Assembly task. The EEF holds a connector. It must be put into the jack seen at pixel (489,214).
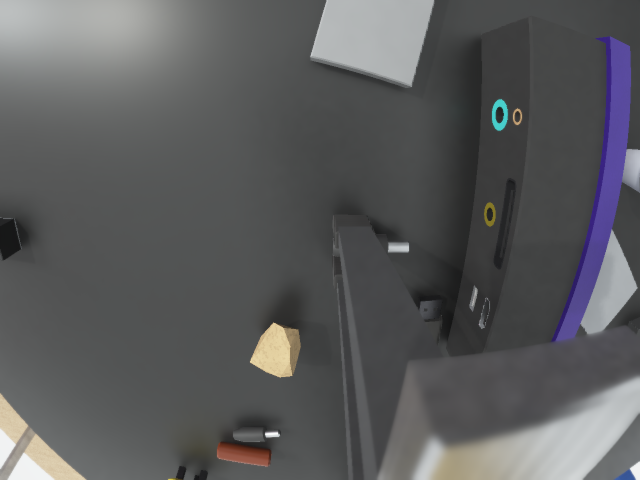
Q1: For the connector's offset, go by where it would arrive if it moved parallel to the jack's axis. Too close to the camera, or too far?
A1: Too far.
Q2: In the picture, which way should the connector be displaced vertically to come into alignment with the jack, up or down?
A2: Up
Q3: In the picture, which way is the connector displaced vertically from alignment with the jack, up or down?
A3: Down
